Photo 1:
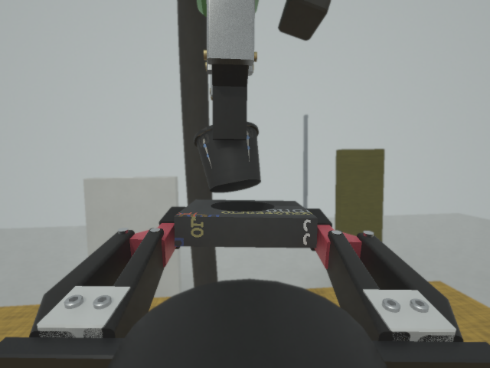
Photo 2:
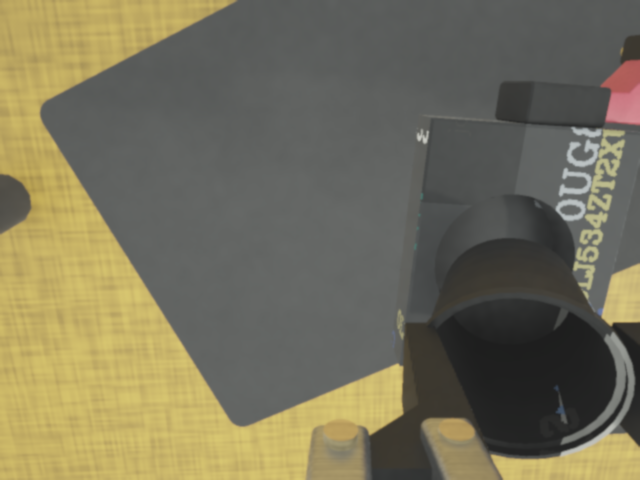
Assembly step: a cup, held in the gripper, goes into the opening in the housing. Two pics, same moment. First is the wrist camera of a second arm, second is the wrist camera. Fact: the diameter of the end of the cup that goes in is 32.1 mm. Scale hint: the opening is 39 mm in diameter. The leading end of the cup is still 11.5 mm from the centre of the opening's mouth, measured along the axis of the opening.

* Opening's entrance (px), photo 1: (242, 205)
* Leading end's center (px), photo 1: (235, 186)
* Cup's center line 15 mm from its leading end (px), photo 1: (231, 163)
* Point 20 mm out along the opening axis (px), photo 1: (243, 173)
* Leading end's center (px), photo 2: (507, 294)
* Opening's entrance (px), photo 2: (504, 263)
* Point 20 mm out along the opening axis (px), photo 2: (535, 290)
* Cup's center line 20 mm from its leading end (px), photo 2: (511, 341)
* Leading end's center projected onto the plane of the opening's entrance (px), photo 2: (492, 278)
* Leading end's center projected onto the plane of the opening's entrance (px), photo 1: (235, 204)
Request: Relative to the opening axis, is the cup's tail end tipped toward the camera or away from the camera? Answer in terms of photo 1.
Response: Away
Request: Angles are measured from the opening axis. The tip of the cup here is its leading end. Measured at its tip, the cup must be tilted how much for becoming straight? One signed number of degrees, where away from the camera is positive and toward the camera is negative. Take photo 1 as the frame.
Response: +16°
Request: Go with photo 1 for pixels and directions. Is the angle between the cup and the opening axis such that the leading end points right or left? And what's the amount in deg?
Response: 11° right
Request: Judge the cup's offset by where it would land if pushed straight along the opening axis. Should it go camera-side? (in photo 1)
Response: Yes.
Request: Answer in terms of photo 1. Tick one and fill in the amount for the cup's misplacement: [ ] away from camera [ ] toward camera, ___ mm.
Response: Away from camera, 2.9 mm
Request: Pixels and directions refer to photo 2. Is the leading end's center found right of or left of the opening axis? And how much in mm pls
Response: 3.1 mm left
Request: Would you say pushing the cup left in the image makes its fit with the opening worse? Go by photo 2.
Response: Yes
